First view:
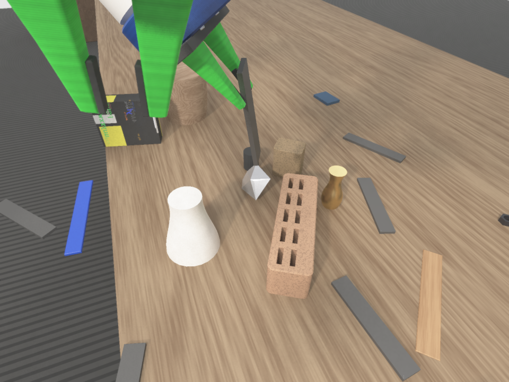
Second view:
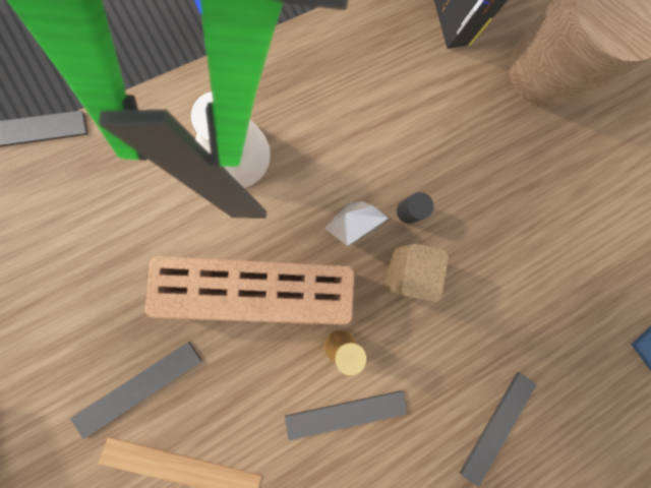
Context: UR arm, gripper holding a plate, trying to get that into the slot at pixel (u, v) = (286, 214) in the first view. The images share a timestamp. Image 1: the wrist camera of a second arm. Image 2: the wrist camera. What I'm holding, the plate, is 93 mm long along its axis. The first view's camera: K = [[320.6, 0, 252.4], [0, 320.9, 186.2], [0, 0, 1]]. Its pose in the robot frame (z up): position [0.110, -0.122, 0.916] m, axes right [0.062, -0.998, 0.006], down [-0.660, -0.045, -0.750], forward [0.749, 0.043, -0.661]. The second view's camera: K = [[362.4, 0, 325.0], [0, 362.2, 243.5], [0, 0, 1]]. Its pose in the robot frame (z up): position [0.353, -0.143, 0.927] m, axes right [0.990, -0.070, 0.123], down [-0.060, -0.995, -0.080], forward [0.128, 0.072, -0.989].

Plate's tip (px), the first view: (257, 158)
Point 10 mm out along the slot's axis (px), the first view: (287, 207)
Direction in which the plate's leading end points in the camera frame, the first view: [0.12, 0.59, 0.80]
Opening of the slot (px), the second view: (253, 276)
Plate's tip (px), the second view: (249, 214)
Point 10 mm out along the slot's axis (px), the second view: (252, 276)
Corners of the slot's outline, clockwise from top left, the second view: (239, 271), (267, 273), (267, 280), (239, 278)
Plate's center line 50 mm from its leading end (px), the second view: (206, 178)
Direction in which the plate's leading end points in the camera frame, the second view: [0.11, 0.18, 0.98]
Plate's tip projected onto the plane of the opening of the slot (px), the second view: (257, 230)
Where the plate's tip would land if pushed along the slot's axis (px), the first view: (256, 210)
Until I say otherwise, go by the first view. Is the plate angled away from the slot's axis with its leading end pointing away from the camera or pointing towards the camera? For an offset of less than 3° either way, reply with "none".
Away
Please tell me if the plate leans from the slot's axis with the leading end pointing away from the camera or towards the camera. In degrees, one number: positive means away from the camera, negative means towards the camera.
13
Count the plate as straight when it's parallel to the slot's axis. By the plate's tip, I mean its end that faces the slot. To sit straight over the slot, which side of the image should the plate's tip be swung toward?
Left
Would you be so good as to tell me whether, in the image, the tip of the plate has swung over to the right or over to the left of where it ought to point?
It has swung 6° over to the right.
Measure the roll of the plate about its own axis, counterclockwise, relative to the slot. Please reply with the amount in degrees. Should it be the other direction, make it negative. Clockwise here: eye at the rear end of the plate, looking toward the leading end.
1
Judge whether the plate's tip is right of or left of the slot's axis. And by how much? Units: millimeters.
Left, 30 mm
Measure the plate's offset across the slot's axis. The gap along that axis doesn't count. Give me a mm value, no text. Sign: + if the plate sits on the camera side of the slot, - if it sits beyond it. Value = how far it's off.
-4
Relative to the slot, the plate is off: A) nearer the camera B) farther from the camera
B
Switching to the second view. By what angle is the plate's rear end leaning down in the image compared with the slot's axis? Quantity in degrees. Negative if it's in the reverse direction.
-6
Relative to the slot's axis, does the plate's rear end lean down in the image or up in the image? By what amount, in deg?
Up, 6°
